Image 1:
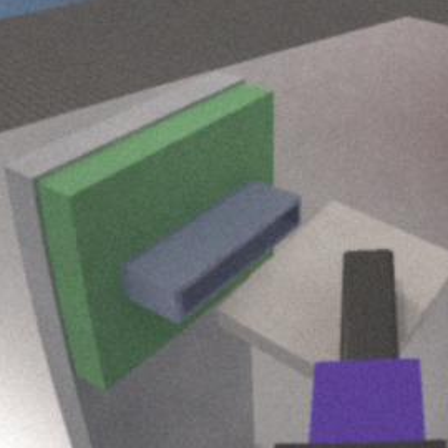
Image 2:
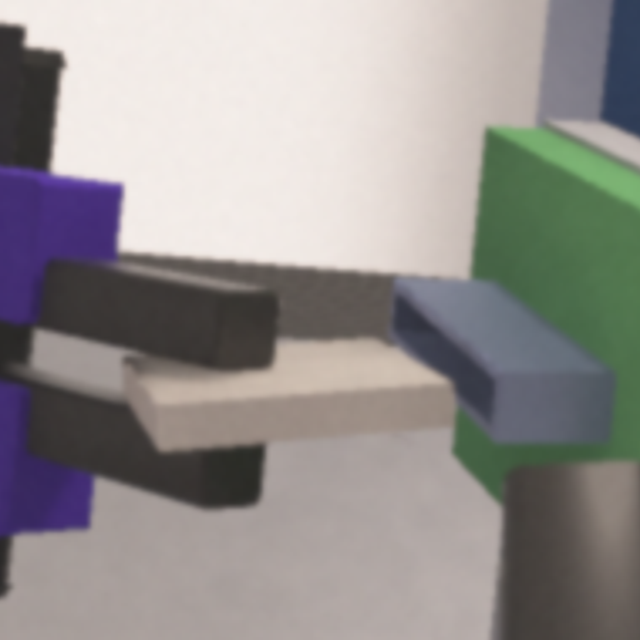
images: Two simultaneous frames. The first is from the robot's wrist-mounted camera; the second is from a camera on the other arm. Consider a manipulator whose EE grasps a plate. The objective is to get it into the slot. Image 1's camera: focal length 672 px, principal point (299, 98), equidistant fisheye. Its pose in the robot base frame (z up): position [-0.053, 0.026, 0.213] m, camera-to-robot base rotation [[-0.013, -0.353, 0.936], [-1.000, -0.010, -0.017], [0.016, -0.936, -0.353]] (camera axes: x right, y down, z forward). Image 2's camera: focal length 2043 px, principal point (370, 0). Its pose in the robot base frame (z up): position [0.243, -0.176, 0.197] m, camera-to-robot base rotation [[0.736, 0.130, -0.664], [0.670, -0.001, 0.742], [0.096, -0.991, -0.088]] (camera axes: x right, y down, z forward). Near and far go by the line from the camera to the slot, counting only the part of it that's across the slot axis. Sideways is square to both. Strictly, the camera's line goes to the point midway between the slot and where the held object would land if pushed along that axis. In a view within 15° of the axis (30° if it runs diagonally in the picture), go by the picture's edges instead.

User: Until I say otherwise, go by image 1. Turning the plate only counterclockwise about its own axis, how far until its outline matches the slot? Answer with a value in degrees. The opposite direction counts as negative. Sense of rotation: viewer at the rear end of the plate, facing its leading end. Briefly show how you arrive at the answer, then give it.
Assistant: Across its leading end, its midline runs from (216, 316) to (331, 208)
Matched to the slot, that would run from (216, 305) to (330, 218)
So it's rolled about 9° counterclockwise
Answer: -9
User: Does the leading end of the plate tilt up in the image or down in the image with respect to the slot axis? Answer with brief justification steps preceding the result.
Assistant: Leading end at (279, 258)
30 mm back along its center line: (393, 315)
If it were straight, that would be at (398, 299)
The difference has a component of 16.2 px down in the image
At about 4.67 px/mm, that's 16.2 / 4.67 = 3.5 mm
Its rear end leans asin(3.5 / 30) = 7° that way, so its leading end points up in the image
Answer: up
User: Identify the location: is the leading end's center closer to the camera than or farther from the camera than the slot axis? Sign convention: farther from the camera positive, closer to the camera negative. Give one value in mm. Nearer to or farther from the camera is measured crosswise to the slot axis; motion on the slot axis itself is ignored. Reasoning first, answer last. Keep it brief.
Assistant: Image 1: leading end at (279, 258), slot at (246, 254)
Image 2: leading end at (411, 379), slot at (439, 353)
Let g be the gap along the axis, d the offset away from image 1's camera, and s the offset downward in image 1
s ≈ -1.9 mm
In image 1 it looks 7.3 mm out along the axis: 0.87 g + 0.49 d = 7.3
In image 2 it looks 3.4 mm across the axis (down is positive): 0.82 d + 0.57 s = 3.4
Solving: g = 5.3 mm, d = 5.5 mm
Answer: 5.5
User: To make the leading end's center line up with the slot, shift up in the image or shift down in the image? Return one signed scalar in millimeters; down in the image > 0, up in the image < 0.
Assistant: 1.9
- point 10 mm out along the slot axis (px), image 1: (283, 268)
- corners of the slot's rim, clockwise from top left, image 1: (181, 293), (298, 202), (298, 223), (183, 315)
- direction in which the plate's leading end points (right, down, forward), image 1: [-0.82, -0.31, 0.48]
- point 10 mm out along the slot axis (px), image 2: (368, 351)
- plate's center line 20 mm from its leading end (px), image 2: (261, 390)
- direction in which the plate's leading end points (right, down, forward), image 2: [0.98, -0.03, 0.21]
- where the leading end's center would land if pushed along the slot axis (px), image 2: (450, 379)
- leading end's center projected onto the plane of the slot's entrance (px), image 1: (260, 251)
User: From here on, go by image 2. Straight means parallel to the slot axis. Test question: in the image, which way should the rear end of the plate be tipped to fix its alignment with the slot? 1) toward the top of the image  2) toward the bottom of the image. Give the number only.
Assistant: 1
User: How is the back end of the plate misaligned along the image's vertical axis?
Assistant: Tilted down
